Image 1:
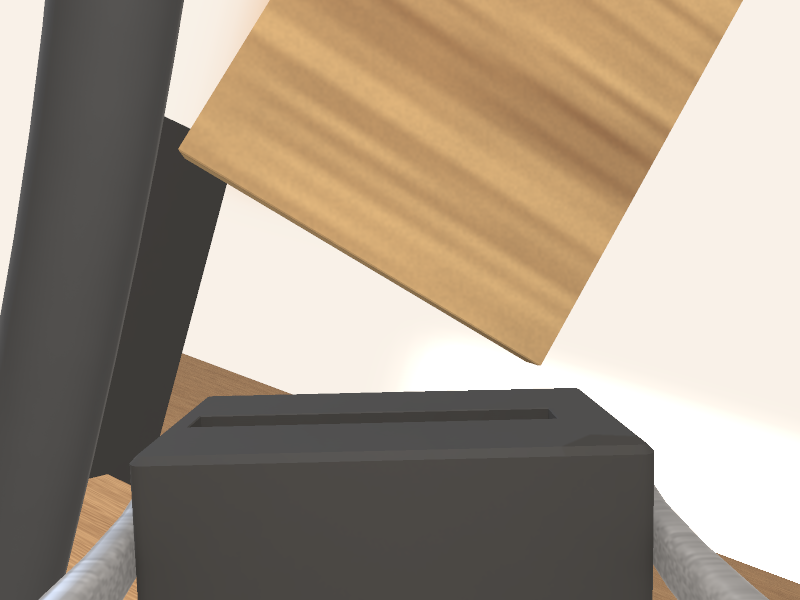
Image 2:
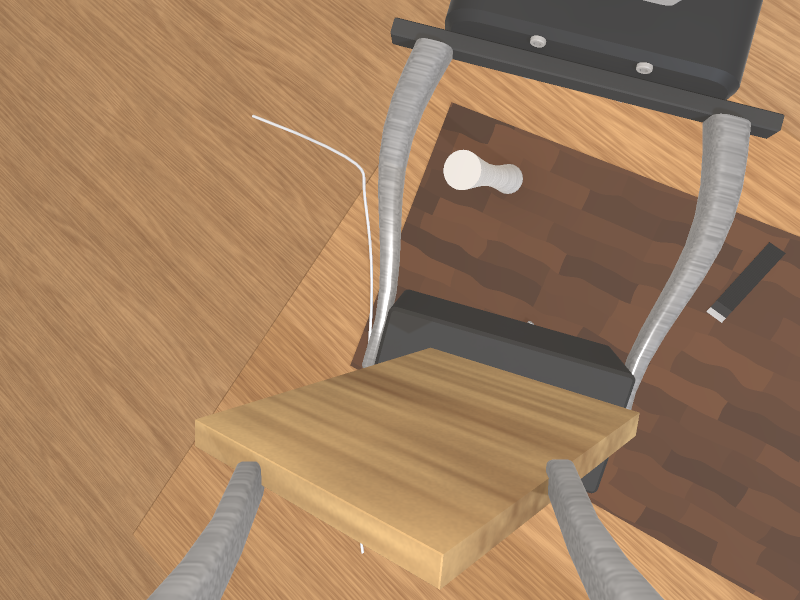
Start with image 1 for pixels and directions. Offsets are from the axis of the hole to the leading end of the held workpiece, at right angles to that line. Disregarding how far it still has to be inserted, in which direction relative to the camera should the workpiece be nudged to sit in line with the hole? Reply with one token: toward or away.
away

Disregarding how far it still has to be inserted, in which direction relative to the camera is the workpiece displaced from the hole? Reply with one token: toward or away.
toward

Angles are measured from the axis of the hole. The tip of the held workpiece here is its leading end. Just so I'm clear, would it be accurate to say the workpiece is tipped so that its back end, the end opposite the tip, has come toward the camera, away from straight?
No

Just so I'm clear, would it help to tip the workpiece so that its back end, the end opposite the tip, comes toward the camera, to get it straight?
Yes

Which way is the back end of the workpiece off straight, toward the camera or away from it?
Away from the camera, by 8.2°.

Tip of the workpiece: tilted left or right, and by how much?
Left by 31.6°

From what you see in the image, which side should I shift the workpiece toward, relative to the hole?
The right
